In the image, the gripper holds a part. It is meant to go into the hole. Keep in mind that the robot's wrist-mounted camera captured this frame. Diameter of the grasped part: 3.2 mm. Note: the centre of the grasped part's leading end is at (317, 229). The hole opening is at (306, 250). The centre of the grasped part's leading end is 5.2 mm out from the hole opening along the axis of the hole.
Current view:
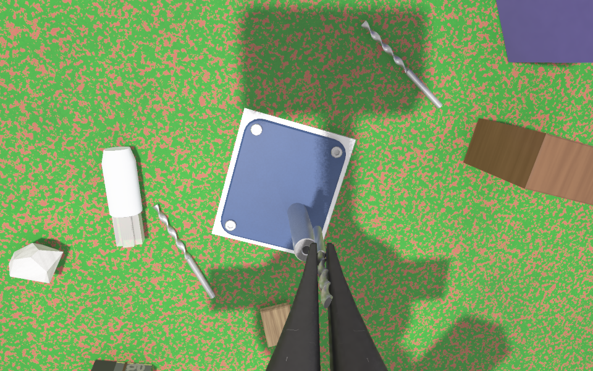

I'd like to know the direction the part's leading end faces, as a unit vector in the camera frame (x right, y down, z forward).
[0.00, -0.23, 0.97]
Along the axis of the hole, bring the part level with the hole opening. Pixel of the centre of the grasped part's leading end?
(315, 224)
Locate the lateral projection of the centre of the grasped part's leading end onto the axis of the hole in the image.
(308, 255)
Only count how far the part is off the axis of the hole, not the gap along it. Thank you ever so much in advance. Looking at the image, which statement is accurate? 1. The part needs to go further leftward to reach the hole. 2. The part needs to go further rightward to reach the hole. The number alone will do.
1
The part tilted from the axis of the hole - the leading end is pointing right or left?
Right
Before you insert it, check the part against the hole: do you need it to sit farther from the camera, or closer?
Farther
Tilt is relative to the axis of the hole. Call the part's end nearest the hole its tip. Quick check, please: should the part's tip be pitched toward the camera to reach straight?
Yes
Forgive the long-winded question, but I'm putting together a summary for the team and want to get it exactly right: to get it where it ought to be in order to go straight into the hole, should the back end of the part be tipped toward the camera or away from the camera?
Away
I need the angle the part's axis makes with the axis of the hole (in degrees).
4.4°
